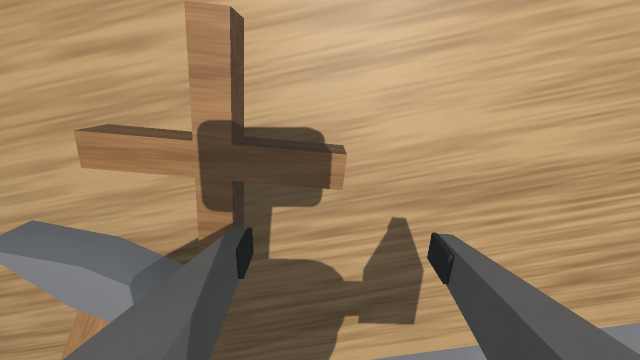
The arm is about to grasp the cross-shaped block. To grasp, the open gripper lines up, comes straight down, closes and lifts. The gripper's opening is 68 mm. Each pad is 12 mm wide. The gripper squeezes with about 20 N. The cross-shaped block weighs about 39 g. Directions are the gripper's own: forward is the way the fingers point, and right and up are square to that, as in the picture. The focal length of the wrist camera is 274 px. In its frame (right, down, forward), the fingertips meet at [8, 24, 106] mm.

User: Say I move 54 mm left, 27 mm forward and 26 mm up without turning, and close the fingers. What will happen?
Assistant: A finger hits the cross-shaped block on the way in.

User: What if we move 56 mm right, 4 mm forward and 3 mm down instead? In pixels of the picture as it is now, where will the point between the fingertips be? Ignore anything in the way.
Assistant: [476, 247]
